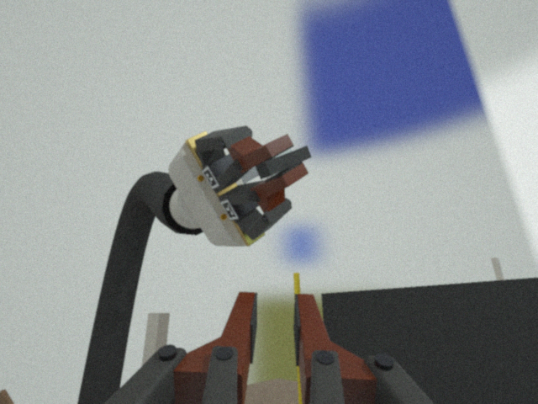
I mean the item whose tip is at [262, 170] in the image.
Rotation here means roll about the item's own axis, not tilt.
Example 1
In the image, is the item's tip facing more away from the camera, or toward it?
Toward
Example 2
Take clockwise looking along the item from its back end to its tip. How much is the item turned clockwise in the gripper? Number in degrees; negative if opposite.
-4
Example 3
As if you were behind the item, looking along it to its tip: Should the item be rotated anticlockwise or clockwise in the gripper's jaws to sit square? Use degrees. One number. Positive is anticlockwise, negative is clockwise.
-4
